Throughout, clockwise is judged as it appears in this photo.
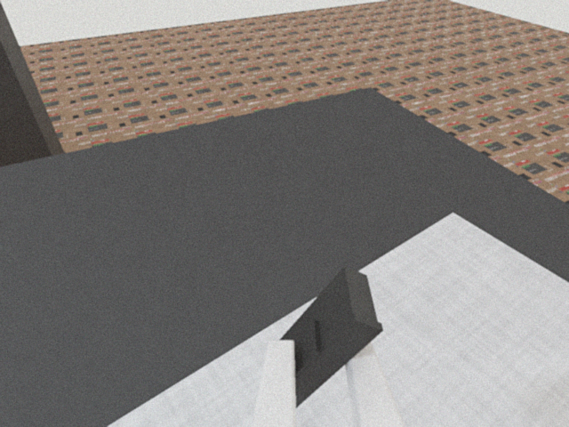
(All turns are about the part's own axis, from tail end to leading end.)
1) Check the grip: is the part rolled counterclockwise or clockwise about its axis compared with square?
Clockwise
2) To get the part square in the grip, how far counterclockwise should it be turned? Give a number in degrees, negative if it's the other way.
29
